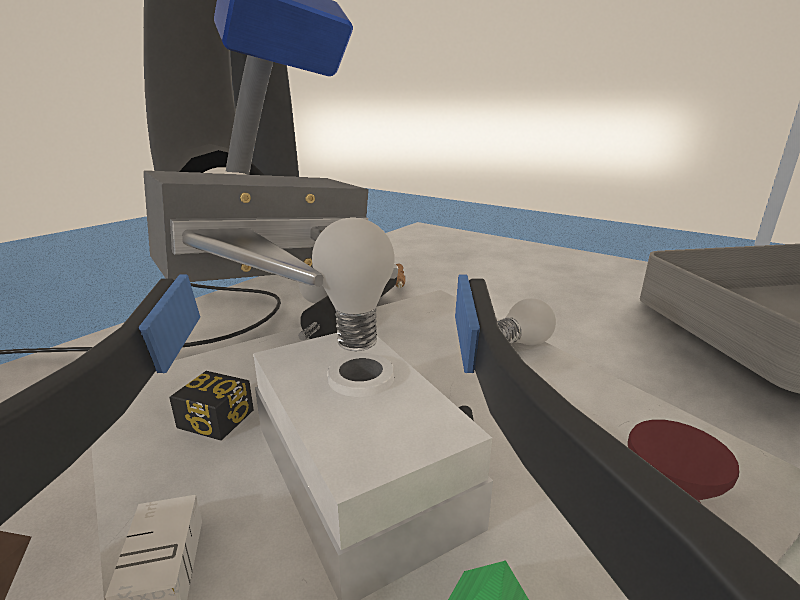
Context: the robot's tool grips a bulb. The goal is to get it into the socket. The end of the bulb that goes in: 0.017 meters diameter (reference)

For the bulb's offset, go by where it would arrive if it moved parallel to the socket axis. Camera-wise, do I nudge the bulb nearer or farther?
nearer

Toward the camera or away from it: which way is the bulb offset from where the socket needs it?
Away

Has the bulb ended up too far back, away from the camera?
Yes

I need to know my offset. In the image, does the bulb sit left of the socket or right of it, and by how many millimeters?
Left of it, 1.1 mm

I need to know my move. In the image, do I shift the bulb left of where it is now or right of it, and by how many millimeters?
Right of it, 1.1 mm

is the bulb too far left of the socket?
yes
